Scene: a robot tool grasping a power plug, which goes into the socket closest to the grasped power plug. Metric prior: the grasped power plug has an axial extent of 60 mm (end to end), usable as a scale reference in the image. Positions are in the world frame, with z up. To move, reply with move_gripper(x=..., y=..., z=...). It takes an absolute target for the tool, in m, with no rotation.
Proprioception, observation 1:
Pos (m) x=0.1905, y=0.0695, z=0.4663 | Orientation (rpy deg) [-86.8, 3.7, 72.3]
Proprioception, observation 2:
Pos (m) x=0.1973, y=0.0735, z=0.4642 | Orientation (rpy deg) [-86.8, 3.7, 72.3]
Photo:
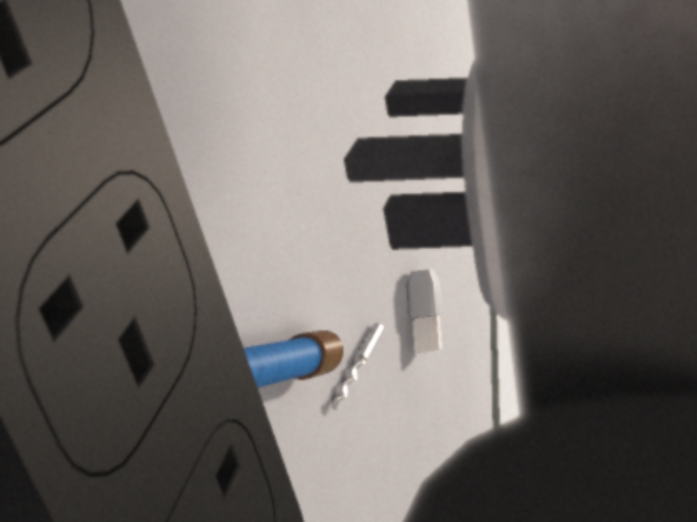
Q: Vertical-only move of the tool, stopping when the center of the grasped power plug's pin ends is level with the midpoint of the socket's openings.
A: move_gripper(x=0.1973, y=0.0735, z=0.4215)
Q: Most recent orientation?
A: [-86.8, 3.7, 72.3]
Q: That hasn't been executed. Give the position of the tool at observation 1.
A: x=0.1905, y=0.0695, z=0.4663
